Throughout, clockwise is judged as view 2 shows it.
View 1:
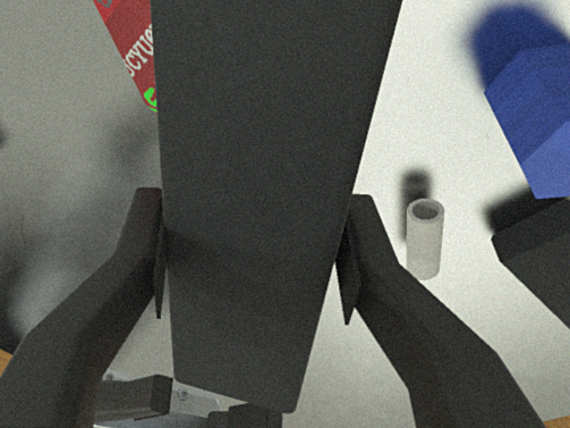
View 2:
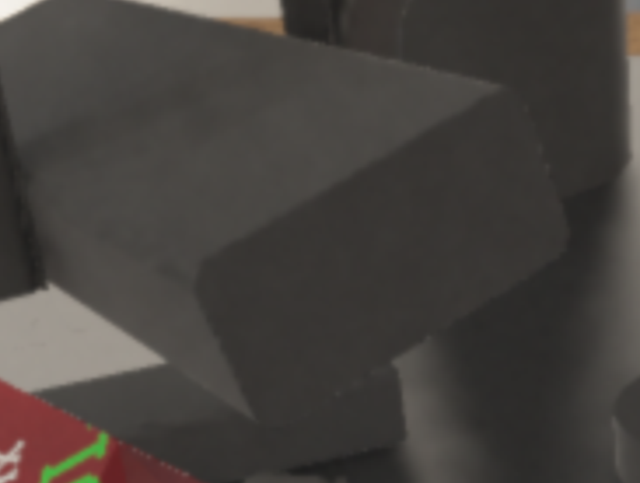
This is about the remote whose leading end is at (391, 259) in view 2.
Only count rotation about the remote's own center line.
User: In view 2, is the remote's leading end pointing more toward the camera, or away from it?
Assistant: toward
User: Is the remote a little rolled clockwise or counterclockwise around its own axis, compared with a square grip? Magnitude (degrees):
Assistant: 16° counterclockwise
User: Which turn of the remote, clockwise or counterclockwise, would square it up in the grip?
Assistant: clockwise
